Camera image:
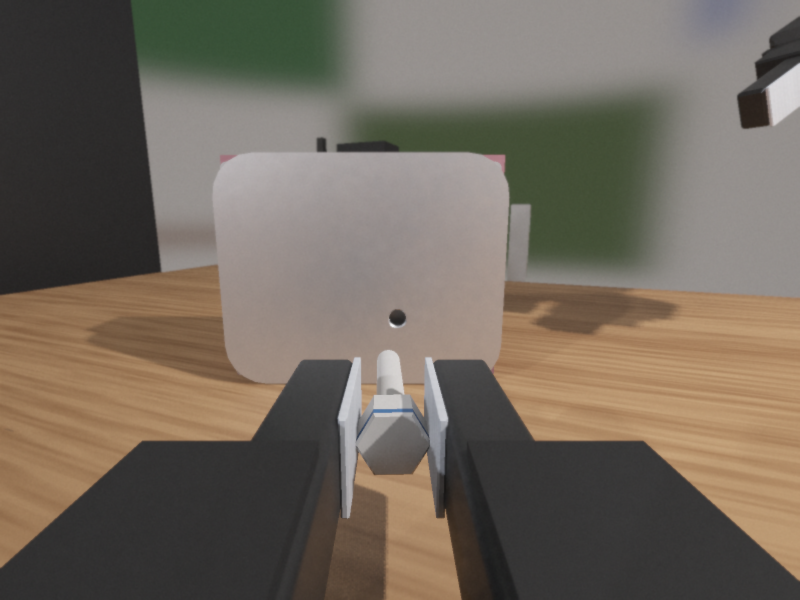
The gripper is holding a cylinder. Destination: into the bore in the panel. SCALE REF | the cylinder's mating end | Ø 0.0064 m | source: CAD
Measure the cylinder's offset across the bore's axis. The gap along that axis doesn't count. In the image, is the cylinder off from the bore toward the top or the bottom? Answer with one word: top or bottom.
bottom

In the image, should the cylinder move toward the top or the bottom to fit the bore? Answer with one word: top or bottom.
top

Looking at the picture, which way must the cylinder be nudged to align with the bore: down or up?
Up

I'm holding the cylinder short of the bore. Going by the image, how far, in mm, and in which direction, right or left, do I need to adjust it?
3.2 mm, right

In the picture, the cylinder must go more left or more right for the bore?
More right

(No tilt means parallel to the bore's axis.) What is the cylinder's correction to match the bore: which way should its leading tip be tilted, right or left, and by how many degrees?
Right, 2 degrees

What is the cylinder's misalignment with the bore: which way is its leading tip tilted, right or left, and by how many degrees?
Left, 2 degrees

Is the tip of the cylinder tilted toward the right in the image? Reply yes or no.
no
